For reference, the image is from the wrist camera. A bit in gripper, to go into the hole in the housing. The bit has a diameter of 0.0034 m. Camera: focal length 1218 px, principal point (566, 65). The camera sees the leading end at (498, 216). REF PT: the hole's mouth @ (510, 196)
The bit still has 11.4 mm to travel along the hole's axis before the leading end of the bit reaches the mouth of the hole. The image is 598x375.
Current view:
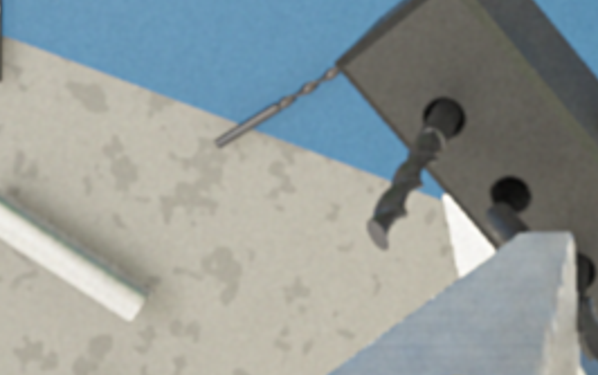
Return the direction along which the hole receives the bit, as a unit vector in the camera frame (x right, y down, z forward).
[0.06, -0.24, 0.97]
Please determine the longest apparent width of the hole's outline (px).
40 px
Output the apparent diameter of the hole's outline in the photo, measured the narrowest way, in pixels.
38 px
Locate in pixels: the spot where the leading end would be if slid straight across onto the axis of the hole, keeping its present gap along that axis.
(499, 231)
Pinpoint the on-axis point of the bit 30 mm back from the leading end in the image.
(581, 312)
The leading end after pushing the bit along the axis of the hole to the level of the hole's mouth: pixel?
(509, 182)
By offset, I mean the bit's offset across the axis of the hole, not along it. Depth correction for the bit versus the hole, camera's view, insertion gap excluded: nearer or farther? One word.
farther
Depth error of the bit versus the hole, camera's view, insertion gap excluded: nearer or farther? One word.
nearer
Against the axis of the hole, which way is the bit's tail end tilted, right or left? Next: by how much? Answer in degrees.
right, 19°
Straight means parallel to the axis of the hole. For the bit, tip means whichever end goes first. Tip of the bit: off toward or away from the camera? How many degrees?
Away, 10°
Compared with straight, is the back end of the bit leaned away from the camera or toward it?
Toward the camera
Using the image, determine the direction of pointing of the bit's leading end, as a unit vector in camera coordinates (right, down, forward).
[-0.30, -0.17, 0.94]
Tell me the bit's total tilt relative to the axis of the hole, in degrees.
21°
